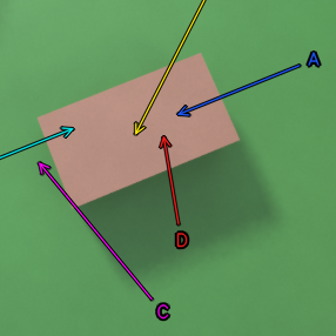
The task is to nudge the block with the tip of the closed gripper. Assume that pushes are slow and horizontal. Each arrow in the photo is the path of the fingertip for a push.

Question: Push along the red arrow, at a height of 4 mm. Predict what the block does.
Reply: It slides, and turns counterclockwise by about 30° (seen from above).
